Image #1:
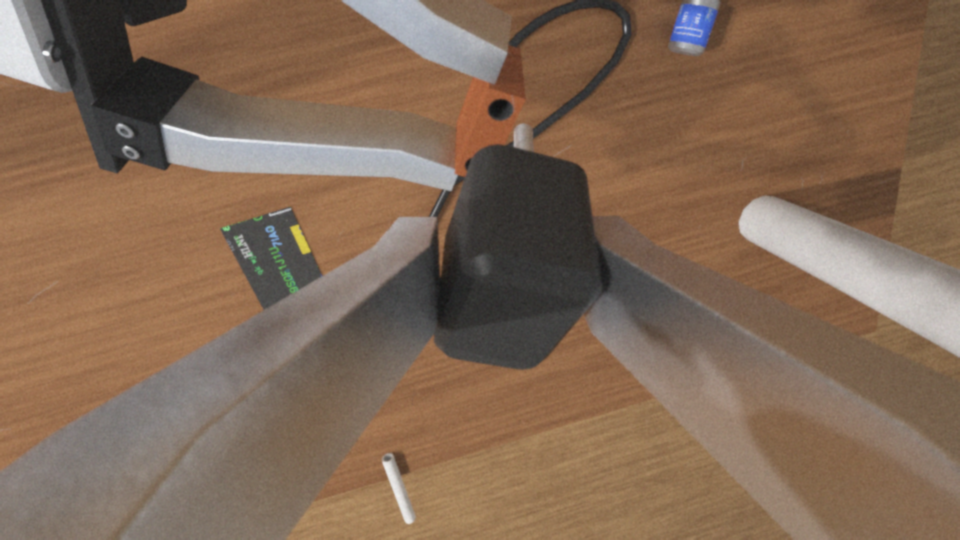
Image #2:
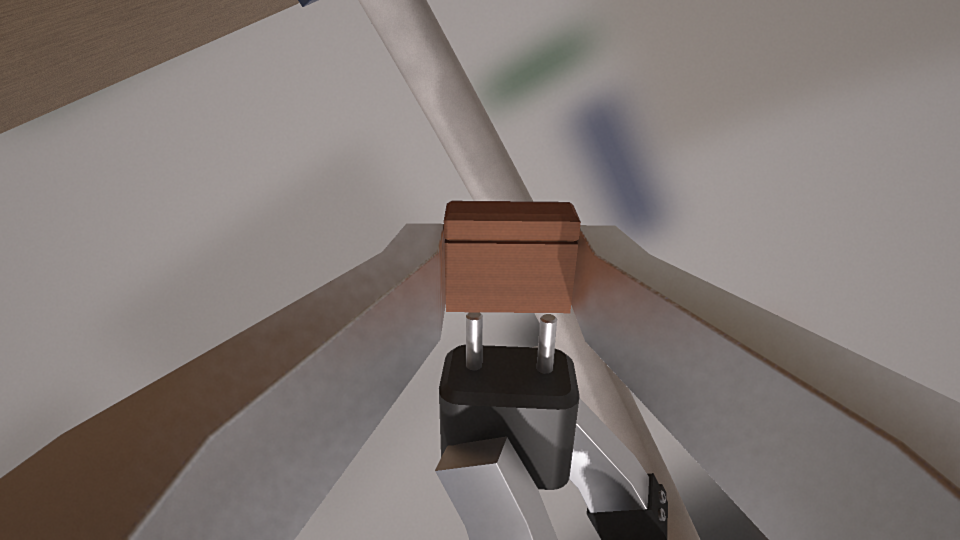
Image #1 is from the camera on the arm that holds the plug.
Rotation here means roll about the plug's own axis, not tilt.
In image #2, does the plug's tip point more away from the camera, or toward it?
Toward

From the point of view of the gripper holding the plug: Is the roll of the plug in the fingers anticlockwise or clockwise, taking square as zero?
Clockwise

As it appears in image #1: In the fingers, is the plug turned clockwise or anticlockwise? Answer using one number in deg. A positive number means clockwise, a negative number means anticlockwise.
+16
